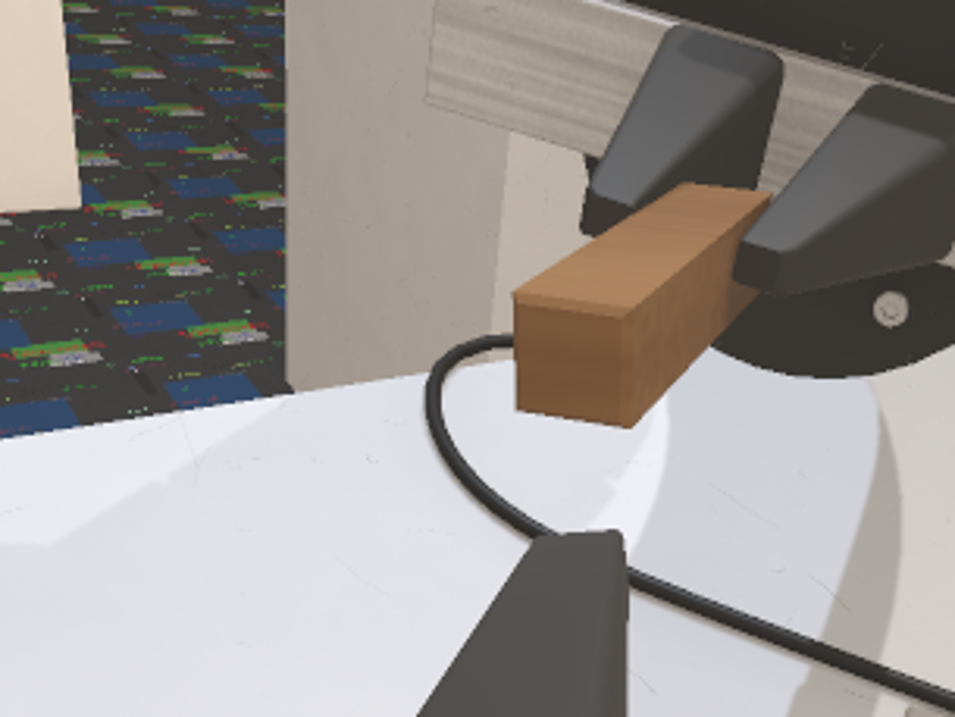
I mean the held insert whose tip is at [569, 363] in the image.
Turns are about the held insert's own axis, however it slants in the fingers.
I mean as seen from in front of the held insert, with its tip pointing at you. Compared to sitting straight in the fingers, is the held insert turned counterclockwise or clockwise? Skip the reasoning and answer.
Counterclockwise
